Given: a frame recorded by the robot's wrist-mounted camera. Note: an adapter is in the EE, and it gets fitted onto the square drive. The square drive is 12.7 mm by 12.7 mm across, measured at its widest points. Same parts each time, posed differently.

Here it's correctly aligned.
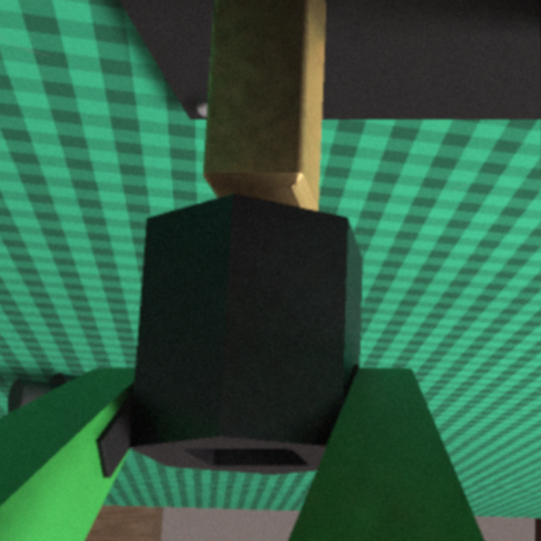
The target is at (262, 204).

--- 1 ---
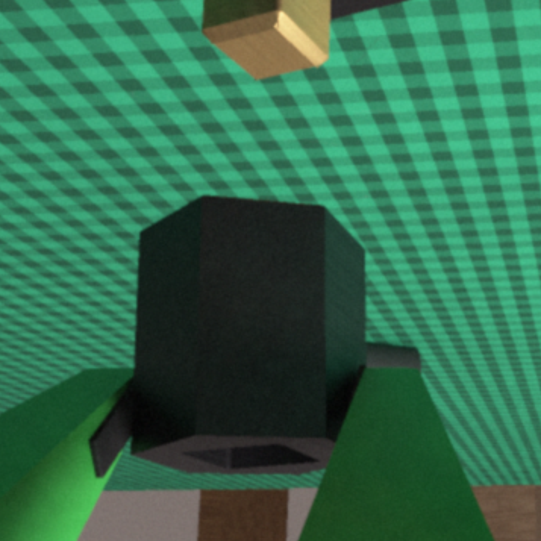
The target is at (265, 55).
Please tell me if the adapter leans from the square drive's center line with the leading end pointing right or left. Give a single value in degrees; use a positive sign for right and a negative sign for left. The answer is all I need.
-2
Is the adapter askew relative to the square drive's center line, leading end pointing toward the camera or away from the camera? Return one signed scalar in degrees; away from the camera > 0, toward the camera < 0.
+1
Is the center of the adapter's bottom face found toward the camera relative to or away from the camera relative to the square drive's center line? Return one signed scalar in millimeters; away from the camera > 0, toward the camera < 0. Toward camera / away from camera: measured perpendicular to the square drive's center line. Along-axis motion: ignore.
-0.1
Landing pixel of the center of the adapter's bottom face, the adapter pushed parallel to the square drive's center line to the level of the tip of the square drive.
(265, 55)
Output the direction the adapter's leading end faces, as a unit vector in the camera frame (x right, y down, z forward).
[-0.04, -0.97, 0.23]

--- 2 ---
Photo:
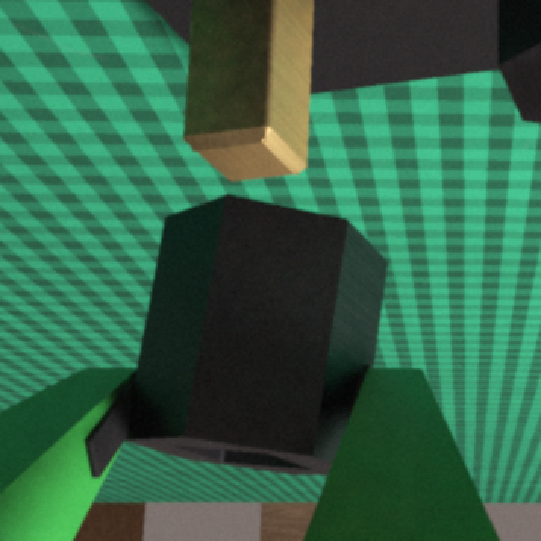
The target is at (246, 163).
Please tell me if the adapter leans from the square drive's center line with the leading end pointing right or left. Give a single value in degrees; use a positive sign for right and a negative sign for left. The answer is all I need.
+6
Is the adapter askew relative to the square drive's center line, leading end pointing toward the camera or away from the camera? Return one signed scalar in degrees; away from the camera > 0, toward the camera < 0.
-3
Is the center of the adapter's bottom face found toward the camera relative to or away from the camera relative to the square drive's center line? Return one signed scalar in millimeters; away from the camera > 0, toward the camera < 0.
-5.9
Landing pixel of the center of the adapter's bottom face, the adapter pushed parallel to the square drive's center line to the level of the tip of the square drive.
(284, 147)
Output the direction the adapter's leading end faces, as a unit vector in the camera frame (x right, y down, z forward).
[0.12, -0.98, 0.18]

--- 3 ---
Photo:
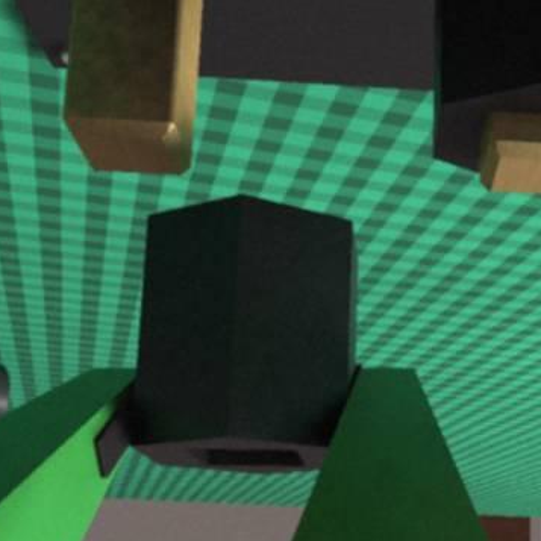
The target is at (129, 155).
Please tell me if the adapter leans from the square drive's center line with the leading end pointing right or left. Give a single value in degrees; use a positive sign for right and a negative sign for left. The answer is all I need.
0
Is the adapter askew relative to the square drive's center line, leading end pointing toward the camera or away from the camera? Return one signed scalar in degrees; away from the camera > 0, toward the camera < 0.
0
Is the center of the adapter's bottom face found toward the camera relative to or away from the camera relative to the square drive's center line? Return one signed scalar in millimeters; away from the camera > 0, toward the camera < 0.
+6.3
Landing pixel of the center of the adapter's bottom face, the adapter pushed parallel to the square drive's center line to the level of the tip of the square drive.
(261, 192)
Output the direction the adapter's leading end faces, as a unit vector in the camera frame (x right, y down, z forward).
[0.00, -0.98, 0.21]

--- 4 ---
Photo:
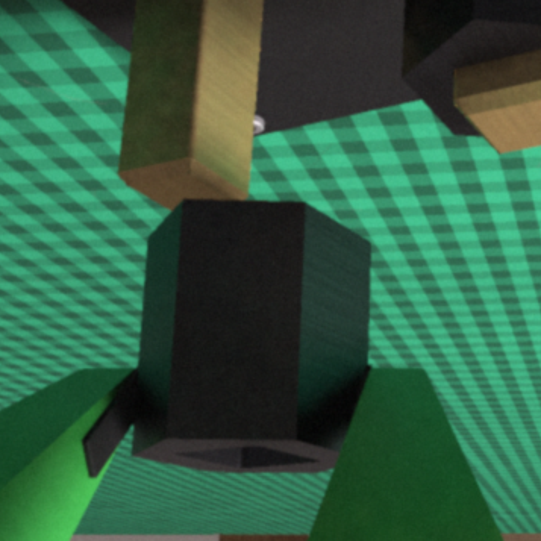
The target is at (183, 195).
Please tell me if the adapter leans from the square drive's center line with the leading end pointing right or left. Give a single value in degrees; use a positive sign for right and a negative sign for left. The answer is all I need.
-1
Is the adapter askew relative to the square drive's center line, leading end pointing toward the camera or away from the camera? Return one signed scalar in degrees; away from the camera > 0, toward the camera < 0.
-1
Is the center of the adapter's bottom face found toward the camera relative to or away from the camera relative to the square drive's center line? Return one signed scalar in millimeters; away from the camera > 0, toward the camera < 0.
-7.3
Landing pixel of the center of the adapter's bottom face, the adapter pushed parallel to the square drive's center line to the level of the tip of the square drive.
(264, 182)
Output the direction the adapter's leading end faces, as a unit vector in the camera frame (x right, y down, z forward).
[0.00, -0.98, 0.21]

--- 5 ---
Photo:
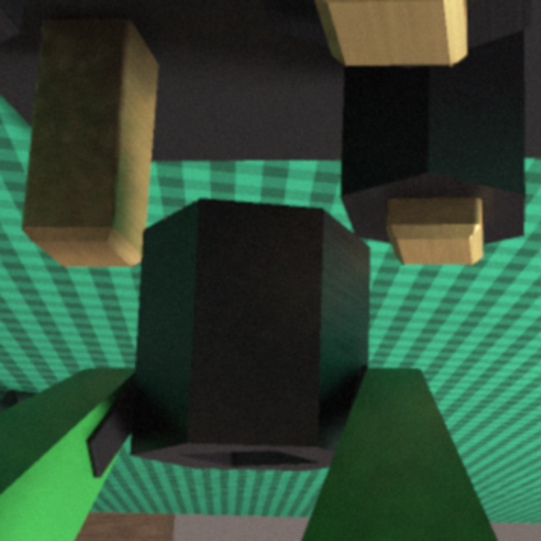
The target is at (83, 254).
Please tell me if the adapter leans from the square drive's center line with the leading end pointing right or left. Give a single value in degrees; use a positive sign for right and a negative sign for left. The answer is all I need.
-1
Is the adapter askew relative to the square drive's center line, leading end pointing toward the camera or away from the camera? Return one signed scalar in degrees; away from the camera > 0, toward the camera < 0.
-2
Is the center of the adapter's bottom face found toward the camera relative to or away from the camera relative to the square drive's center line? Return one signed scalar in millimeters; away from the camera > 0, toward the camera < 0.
-19.3
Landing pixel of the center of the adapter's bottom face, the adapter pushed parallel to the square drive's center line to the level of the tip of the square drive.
(260, 223)
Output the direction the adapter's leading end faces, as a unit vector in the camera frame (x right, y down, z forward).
[0.00, -0.98, 0.17]

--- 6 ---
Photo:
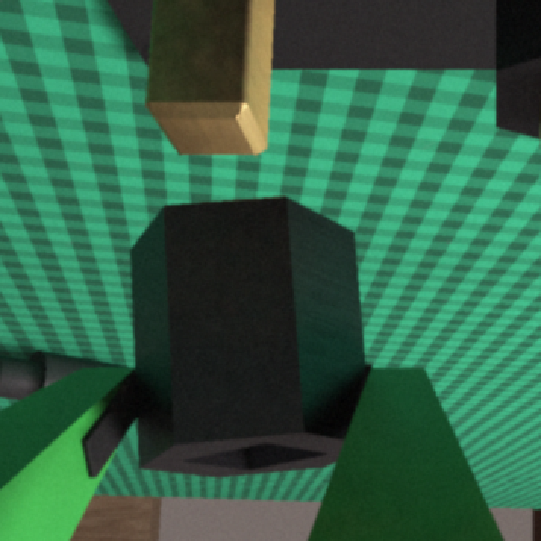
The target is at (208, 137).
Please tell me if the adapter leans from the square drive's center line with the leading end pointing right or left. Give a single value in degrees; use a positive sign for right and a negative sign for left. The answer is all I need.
-6
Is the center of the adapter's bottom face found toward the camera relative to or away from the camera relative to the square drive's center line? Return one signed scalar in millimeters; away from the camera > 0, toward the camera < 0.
+2.4
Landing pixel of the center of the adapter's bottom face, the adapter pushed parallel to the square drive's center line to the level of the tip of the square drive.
(248, 150)
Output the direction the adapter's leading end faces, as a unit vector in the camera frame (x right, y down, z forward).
[-0.11, -0.97, 0.21]

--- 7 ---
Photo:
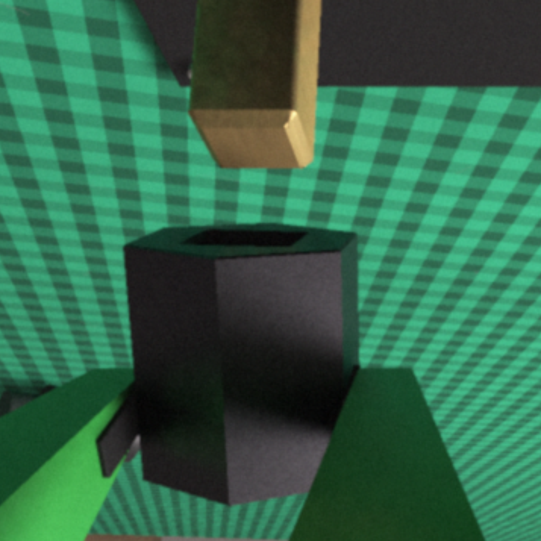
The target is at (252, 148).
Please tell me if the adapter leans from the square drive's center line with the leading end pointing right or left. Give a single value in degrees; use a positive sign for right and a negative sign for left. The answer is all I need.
-6
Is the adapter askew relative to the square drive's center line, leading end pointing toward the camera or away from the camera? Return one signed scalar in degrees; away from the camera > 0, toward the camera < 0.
-32
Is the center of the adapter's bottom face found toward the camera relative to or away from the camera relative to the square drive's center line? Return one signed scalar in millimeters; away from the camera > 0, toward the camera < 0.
+1.9
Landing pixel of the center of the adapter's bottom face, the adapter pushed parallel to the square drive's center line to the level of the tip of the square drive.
(251, 156)
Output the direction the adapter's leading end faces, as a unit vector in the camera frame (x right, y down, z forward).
[0.02, -0.95, -0.30]
